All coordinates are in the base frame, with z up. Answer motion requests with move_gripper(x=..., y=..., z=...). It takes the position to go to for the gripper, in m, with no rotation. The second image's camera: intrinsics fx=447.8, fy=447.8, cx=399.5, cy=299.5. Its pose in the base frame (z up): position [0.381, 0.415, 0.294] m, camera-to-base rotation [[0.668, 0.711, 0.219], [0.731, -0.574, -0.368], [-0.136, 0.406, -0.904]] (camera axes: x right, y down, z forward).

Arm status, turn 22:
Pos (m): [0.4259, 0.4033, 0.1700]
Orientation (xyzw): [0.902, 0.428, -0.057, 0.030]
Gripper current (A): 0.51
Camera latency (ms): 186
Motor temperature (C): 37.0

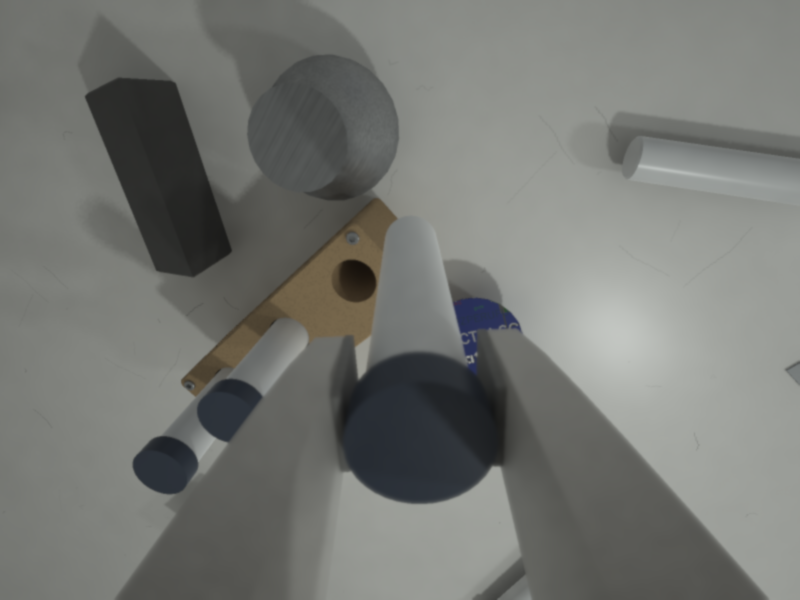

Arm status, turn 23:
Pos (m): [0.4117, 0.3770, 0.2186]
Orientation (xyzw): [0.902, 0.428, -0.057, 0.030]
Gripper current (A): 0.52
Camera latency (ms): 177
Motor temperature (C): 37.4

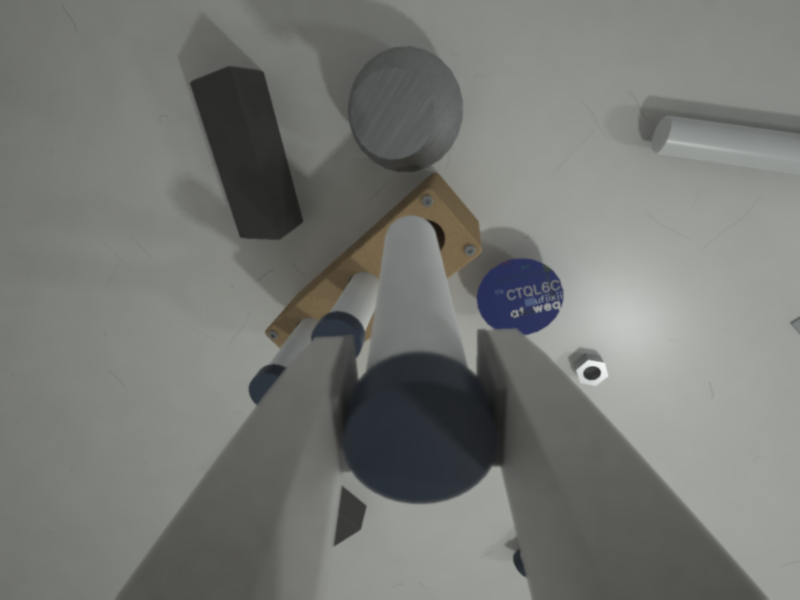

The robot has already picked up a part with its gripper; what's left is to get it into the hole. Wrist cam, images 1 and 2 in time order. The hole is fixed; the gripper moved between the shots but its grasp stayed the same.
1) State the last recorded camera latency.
177 ms

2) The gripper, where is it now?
[0.4117, 0.3770, 0.2186]
